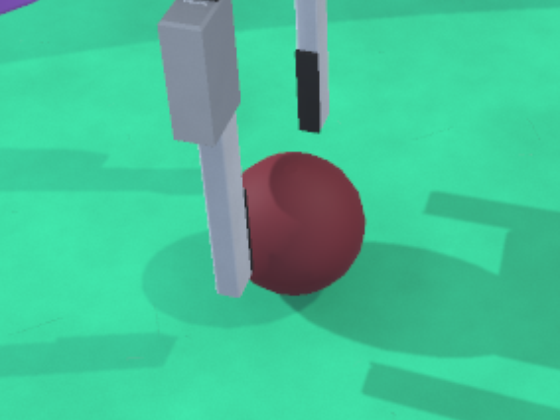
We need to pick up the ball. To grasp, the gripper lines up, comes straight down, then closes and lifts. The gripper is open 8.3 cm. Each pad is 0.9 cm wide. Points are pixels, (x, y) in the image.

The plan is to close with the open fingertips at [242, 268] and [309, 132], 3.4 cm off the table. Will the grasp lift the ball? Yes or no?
Yes
